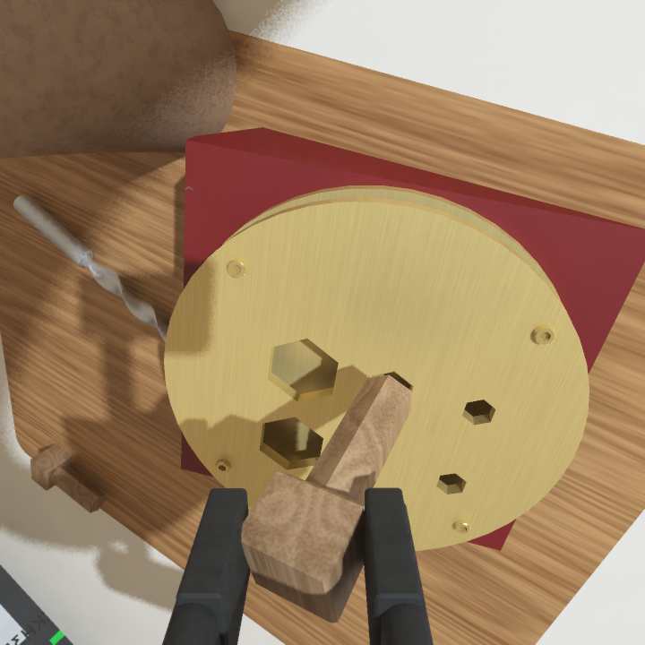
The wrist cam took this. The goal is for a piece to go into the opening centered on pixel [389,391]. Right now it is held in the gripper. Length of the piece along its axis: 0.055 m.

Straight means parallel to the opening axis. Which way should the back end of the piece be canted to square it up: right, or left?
It should be canted right.
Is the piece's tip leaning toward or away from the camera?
It's leaning toward the camera.
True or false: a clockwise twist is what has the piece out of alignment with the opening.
False
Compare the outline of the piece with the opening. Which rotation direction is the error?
Counterclockwise
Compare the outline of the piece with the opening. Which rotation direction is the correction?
Clockwise
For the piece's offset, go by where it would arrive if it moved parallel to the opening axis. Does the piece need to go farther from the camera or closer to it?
Farther from the camera, by 14 mm.
